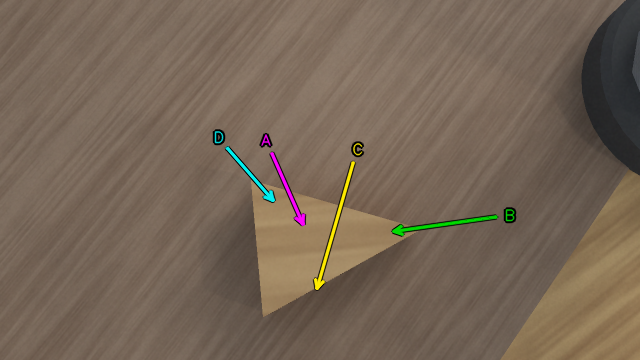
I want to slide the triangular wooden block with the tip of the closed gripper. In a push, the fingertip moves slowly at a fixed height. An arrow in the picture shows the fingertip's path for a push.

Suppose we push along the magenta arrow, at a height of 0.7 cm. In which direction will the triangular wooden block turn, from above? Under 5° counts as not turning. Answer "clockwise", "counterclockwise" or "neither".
counterclockwise
